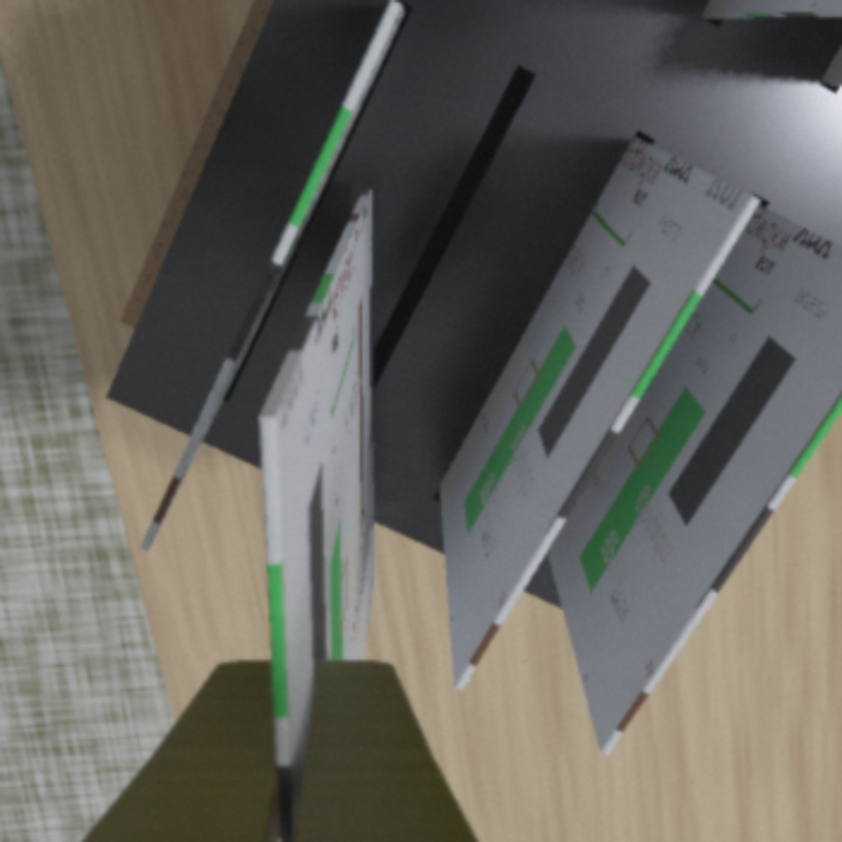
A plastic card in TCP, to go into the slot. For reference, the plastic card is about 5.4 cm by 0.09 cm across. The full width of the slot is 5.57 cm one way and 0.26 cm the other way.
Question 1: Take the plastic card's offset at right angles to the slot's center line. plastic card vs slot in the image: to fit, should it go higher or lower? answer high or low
high

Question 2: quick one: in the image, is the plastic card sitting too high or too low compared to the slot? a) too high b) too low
b

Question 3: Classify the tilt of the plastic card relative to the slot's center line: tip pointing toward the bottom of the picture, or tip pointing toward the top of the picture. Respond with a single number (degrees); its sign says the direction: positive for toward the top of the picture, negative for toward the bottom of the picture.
1

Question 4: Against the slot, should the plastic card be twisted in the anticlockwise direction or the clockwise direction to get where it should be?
clockwise

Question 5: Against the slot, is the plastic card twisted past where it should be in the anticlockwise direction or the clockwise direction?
anticlockwise

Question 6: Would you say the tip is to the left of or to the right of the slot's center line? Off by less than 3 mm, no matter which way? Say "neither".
Left

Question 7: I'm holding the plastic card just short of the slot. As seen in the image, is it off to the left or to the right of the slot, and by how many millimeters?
To the left, 7.0 mm
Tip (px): (369, 398)
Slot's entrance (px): (423, 272)
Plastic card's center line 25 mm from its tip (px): (355, 468)
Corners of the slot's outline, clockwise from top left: (518, 64), (536, 74), (340, 455), (323, 447)
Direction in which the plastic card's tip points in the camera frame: [0.05, -0.40, 0.92]

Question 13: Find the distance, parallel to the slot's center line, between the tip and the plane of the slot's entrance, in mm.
Unclear when looking along the axis: about 0 to 9 mm. A side view would settle it.
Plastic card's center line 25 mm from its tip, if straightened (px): (363, 464)
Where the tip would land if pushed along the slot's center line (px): (370, 386)
